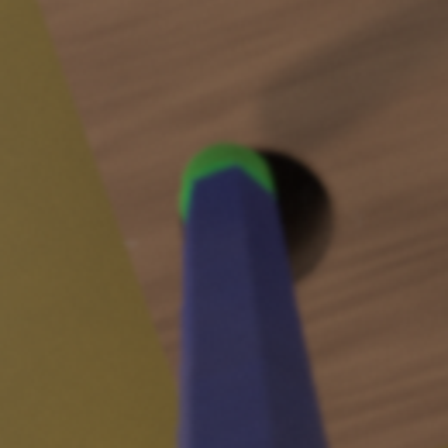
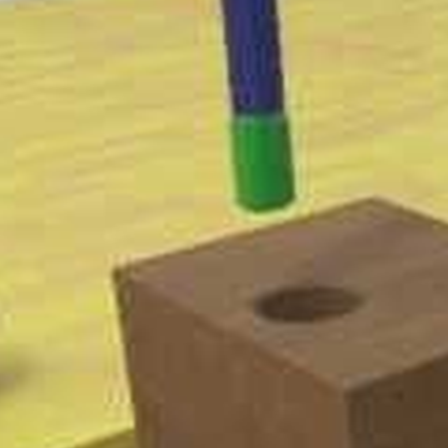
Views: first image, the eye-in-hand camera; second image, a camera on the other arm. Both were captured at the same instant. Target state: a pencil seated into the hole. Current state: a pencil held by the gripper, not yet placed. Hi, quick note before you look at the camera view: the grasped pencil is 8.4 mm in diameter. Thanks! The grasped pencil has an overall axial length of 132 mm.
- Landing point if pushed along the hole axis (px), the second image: (275, 289)
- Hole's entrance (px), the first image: (260, 223)
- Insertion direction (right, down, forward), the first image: [0.00, -0.21, 0.98]
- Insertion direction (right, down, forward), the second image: [0.05, 0.91, 0.41]
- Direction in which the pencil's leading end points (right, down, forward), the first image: [-0.04, -0.14, 0.99]
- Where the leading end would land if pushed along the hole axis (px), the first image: (228, 157)
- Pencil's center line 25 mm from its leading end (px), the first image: (230, 234)

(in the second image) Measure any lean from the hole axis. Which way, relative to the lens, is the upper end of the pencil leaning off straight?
Away from the lens

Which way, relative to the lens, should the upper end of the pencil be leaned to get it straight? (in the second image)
Toward the lens
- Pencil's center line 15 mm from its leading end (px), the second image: (257, 98)

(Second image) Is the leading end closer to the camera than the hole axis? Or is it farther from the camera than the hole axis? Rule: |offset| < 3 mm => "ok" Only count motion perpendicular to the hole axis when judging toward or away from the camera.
Farther

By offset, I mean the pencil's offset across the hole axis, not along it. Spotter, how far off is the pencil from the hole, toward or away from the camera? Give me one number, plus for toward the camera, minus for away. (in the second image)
-5.9 mm
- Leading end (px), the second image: (266, 206)
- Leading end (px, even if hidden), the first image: (226, 185)
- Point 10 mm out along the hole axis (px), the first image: (260, 248)
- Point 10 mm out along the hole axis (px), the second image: (302, 232)
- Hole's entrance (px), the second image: (309, 300)
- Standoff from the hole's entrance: 12.2 mm

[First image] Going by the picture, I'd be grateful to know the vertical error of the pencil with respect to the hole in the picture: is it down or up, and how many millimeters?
Up, 6.7 mm

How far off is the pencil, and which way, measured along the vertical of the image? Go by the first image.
6.7 mm toward the top

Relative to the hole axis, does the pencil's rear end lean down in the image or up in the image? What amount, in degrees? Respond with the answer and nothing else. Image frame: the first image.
4 degrees up

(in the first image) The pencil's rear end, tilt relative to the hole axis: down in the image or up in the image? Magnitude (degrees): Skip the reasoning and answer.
4 degrees up
